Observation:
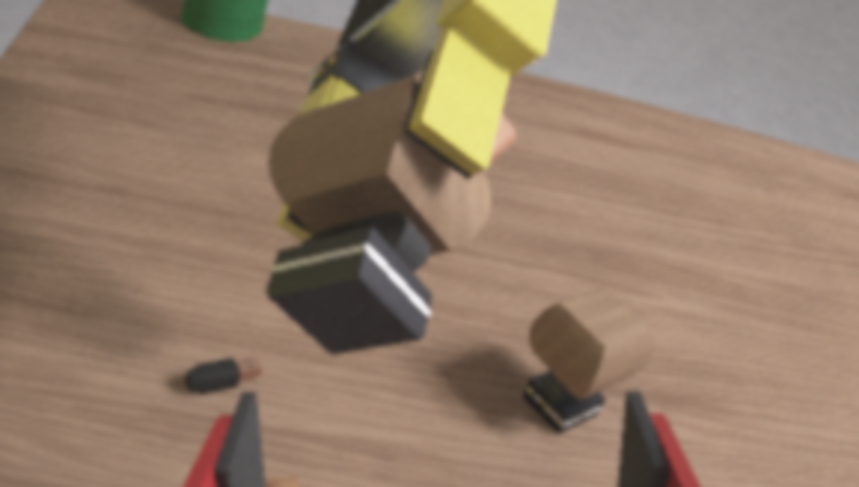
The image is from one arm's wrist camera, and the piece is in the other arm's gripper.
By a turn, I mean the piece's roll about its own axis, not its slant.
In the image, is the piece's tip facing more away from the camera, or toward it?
Toward

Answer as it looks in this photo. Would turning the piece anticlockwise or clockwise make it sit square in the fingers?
Anticlockwise

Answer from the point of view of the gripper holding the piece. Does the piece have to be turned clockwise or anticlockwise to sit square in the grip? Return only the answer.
Clockwise
